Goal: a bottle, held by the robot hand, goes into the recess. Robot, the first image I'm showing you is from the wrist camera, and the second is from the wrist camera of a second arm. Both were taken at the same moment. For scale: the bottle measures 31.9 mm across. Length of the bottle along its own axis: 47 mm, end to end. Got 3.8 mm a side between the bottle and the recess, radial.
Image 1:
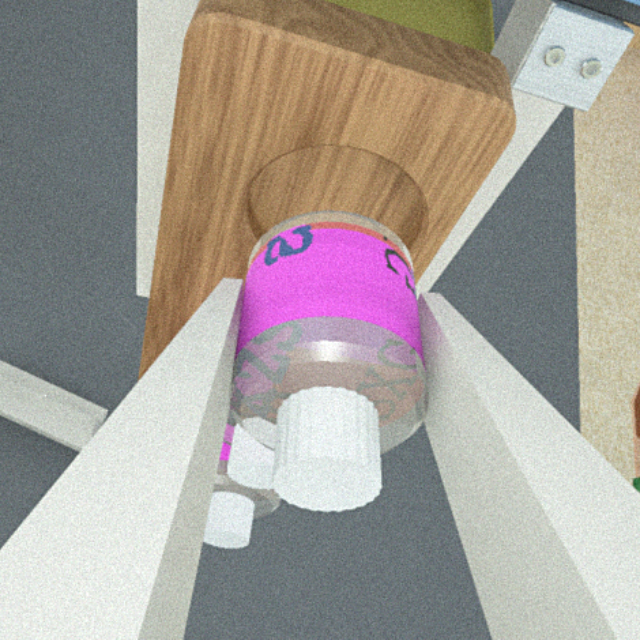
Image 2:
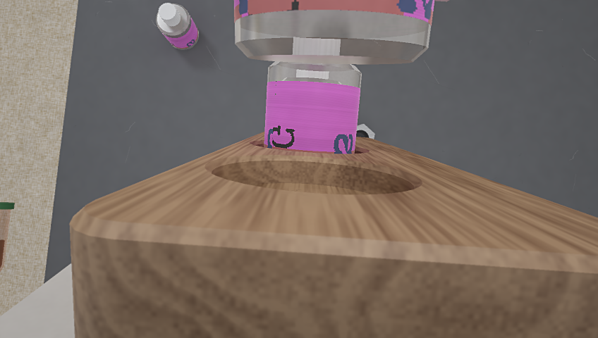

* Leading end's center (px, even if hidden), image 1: [329, 269]
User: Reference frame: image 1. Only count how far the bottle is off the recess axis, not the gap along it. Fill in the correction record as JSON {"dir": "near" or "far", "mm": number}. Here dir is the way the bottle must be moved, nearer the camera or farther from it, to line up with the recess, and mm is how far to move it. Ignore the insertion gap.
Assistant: {"dir": "far", "mm": 6.5}
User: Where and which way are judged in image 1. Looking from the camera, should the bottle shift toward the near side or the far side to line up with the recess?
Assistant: Far side
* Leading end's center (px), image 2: [328, 60]
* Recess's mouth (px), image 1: [333, 222]
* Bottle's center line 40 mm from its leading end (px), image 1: [327, 445]
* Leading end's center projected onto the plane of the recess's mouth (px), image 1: [336, 200]
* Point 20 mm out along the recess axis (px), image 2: [320, 67]
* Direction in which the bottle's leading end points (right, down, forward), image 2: [-0.03, 0.96, 0.27]
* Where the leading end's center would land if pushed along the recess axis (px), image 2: [319, 175]
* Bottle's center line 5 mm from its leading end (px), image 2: [330, 29]
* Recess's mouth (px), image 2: [312, 169]
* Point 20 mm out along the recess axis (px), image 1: [326, 290]
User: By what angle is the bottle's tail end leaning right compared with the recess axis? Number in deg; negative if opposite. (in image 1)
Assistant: +3
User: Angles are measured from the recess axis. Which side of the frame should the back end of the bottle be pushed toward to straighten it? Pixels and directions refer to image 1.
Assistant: Left
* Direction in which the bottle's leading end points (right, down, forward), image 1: [0.05, -0.72, 0.69]
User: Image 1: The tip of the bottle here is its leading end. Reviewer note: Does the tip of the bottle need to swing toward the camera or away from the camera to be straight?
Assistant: The tip needs to swing 6° toward the camera.
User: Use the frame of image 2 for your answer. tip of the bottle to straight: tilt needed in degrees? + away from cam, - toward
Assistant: -6°
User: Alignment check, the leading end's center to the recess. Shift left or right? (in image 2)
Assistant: Left
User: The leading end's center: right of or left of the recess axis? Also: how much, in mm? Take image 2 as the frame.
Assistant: Right, 1.5 mm
